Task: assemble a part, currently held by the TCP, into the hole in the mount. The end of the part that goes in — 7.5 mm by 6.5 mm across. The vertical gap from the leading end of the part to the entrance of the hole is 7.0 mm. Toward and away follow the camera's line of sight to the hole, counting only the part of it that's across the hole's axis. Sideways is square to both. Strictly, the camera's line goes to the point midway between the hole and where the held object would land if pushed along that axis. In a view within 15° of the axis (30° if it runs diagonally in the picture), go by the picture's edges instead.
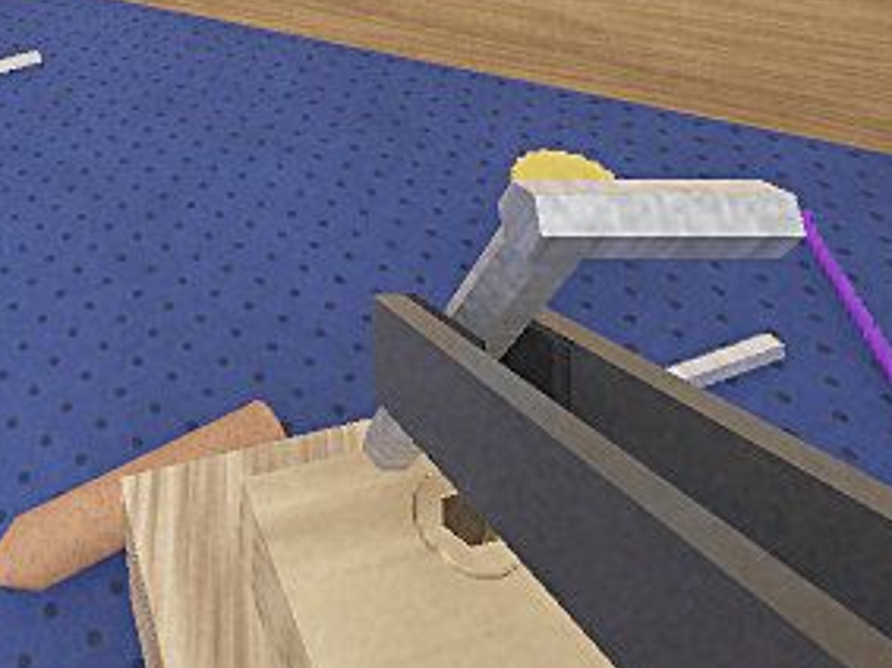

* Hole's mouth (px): (469, 517)
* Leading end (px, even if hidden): (385, 449)
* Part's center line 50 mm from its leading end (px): (518, 270)
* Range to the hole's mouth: 14.3 cm
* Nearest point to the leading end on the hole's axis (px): (479, 492)
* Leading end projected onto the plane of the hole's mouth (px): (379, 474)
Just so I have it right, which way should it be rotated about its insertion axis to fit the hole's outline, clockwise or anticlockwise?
Anticlockwise
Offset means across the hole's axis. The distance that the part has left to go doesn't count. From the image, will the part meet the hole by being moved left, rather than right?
No
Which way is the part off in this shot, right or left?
It's off to the left.
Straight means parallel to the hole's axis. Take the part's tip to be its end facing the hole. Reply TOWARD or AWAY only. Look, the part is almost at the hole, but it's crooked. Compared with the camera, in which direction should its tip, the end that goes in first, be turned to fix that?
TOWARD
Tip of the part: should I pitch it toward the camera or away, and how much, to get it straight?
Toward, 5.3°
